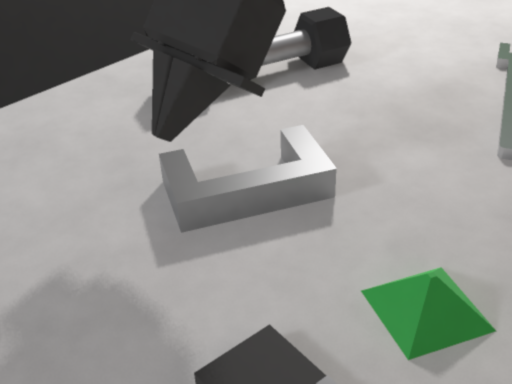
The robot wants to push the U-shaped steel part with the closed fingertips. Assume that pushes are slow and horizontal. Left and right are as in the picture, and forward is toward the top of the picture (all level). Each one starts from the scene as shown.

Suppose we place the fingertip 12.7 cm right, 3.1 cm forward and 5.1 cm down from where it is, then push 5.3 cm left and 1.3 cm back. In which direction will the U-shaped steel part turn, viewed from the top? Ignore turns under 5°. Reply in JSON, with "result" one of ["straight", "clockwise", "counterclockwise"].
{"result": "straight"}

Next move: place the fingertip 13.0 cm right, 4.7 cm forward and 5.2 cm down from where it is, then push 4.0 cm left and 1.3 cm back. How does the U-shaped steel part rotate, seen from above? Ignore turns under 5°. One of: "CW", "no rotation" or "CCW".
no rotation

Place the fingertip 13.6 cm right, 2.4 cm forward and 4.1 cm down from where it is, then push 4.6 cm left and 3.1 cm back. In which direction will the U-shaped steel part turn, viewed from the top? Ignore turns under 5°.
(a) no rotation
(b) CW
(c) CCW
b

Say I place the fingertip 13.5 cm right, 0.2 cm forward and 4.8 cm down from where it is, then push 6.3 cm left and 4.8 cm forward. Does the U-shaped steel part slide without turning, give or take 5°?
No.

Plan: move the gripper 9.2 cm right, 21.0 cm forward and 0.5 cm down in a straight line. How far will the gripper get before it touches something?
All the way

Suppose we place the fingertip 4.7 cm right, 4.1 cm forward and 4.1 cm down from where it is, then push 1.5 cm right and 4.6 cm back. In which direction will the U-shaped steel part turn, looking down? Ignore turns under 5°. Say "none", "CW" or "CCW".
none
